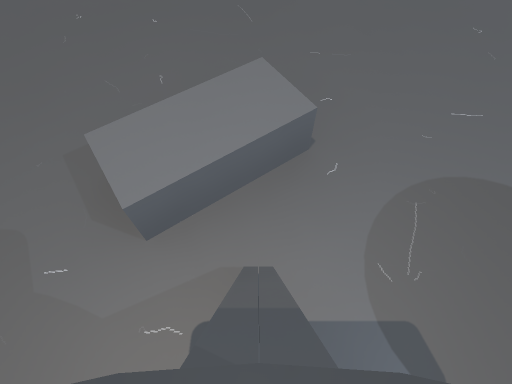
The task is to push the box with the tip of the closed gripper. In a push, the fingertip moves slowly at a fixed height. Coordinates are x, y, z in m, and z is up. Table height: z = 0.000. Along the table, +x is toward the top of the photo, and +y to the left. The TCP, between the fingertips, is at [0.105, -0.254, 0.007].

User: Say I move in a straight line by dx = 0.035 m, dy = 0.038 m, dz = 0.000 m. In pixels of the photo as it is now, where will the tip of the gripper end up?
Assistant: [154, 178]

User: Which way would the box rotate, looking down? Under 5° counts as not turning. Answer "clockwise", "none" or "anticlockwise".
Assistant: clockwise

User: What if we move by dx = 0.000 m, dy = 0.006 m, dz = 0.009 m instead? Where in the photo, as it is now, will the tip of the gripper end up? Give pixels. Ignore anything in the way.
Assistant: [238, 262]

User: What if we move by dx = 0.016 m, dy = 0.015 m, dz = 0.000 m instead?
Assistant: [212, 225]

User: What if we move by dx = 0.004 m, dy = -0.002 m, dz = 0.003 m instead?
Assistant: [264, 256]

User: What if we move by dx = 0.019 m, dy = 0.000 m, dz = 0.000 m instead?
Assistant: [258, 218]
